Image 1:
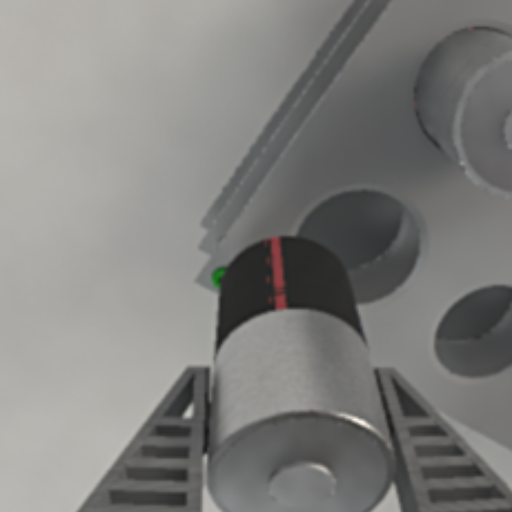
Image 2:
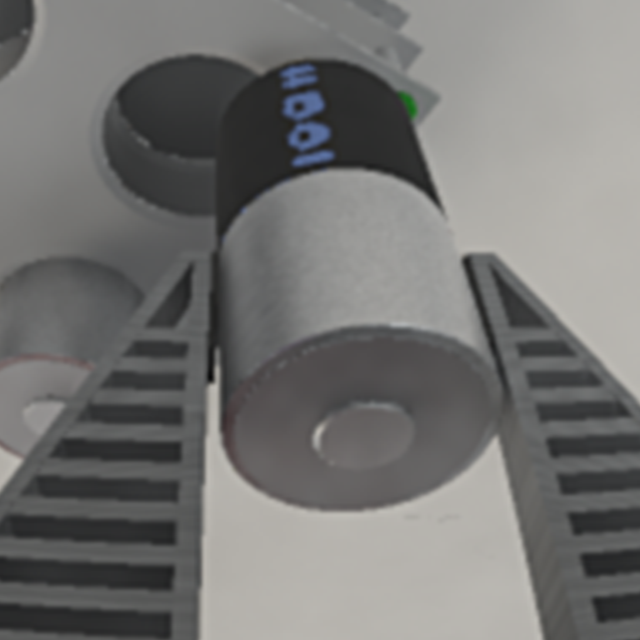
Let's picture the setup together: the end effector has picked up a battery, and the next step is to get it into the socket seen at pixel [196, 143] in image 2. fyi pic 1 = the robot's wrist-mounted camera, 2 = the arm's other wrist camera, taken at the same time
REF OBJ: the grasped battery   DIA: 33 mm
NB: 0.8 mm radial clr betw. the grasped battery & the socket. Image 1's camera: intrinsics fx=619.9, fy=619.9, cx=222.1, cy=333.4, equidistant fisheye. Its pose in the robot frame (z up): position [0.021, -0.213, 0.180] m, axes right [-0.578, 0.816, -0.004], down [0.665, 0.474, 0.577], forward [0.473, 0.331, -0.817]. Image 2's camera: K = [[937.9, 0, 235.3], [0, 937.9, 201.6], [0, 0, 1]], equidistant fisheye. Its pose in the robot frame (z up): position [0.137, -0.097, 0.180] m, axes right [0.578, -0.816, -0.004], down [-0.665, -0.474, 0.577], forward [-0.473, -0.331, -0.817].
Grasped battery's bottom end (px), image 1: (285, 294)
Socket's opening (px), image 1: (358, 252)
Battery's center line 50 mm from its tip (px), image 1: (297, 437)
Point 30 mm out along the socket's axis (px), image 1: (383, 315)
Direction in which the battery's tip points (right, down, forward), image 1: [0.03, -0.58, 0.82]
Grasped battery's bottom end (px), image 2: (315, 146)
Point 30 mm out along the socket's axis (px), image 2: (189, 247)
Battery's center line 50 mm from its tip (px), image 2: (353, 363)
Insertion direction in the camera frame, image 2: [0.00, -0.58, 0.82]
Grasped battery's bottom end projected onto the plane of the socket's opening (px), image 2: (311, 112)
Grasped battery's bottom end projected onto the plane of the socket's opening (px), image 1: (281, 272)
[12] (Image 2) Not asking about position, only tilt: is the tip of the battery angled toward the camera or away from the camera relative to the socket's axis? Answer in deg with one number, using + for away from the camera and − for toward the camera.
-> 0
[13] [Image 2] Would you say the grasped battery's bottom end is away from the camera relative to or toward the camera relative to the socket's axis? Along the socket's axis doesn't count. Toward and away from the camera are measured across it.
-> Toward
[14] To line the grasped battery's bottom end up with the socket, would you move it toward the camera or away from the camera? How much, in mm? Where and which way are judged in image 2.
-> Away, 5.8 mm
